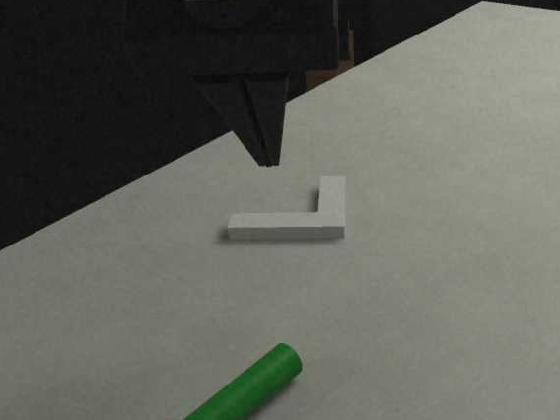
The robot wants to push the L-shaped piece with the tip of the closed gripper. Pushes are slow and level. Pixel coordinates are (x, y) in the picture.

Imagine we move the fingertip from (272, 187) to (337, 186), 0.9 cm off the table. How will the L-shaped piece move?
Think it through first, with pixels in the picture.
In the picture, it goes mostly right.
The center of mass is at (305, 214).
The push's line passes above the center of mass.
Pushing right, above the center of mass, turns it clockwise.
Answer: It slides, and turns clockwise by about 20° (seen from above).
